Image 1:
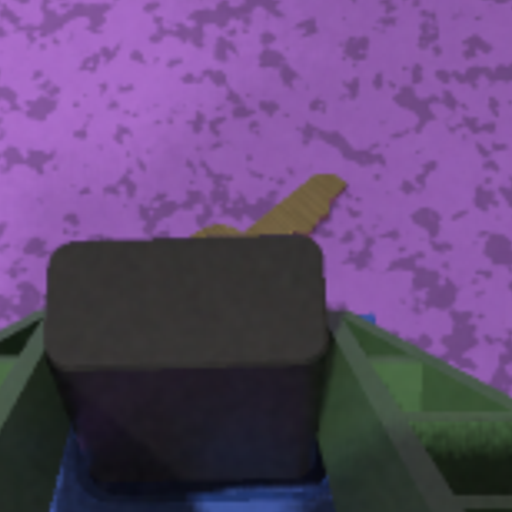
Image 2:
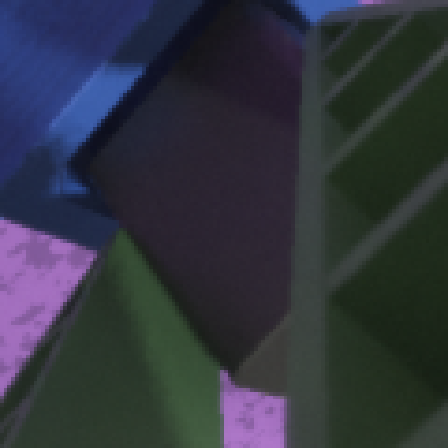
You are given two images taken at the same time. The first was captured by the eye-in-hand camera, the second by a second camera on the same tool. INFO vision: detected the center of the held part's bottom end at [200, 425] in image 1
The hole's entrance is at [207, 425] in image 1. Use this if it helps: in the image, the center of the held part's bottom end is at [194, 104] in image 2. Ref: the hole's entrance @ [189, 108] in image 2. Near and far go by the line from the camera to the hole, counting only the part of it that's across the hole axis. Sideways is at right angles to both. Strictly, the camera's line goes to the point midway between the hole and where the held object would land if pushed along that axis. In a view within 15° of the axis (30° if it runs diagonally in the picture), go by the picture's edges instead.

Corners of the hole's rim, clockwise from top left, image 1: [91, 367], [324, 361], [331, 486], [86, 491]
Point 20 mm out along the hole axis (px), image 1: [200, 368]
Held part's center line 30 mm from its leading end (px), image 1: [189, 334]
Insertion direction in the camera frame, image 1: [0.06, 0.44, 0.90]
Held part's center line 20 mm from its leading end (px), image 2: [272, 196]
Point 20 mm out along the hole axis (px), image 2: [266, 201]
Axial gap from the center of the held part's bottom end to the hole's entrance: 0 mm
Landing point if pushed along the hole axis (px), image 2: [194, 103]
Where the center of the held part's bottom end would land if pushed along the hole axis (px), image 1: [200, 425]
